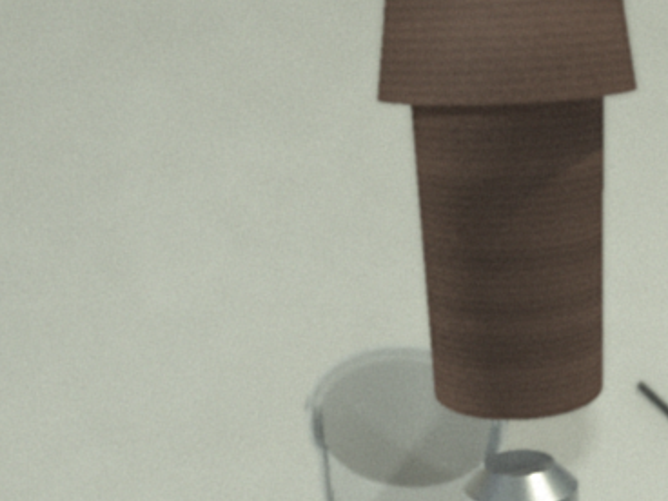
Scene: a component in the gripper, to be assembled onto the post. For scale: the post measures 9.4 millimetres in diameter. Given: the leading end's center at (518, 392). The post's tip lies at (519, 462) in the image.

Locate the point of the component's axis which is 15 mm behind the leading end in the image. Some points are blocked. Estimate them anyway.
(510, 192)

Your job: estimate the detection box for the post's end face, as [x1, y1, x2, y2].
[484, 449, 555, 476]

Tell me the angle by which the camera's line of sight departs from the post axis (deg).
68

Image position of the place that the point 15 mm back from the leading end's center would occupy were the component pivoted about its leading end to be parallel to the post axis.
(510, 192)

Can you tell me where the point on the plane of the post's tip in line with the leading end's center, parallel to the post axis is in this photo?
(521, 445)

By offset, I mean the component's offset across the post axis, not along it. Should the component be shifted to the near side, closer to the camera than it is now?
Yes
